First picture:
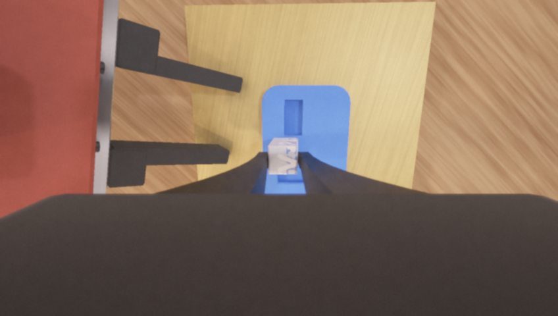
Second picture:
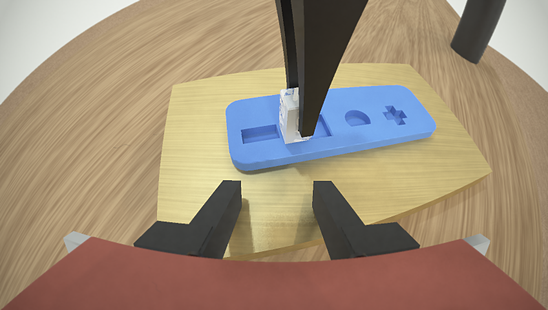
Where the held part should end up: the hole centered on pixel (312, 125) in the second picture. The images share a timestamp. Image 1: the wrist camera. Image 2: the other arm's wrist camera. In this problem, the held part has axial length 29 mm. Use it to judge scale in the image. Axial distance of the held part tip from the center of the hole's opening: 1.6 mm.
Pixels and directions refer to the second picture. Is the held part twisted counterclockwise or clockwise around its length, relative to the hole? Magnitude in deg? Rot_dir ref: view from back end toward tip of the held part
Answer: Counterclockwise, 1 degree
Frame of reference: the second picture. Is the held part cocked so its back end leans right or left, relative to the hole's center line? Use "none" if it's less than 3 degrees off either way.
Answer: none
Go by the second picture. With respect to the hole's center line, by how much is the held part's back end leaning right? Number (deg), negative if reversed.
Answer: 1
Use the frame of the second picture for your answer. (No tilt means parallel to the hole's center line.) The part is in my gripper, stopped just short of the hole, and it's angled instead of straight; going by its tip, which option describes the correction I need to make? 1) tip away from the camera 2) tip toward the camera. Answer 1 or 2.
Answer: 2
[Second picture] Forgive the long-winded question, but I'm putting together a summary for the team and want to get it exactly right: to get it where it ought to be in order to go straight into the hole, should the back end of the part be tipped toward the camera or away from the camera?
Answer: Away
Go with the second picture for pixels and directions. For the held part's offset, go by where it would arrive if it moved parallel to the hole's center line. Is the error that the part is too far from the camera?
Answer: No
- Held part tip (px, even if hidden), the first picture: (286, 149)
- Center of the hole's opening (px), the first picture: (292, 168)
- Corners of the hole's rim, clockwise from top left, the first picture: (277, 154), (308, 154), (307, 183), (277, 182)
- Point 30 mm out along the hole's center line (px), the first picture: (293, 183)
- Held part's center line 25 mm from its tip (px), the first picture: (283, 158)
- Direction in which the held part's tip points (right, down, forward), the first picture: [0.09, -0.23, 0.97]
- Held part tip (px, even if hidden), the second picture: (294, 132)
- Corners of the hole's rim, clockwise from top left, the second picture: (293, 116), (321, 113), (332, 135), (301, 139)
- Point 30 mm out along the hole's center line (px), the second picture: (319, 88)
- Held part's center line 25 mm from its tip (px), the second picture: (298, 102)
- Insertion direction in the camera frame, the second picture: [0.00, 0.58, 0.81]
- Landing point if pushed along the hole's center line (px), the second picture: (294, 134)
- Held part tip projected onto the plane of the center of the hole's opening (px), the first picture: (286, 149)
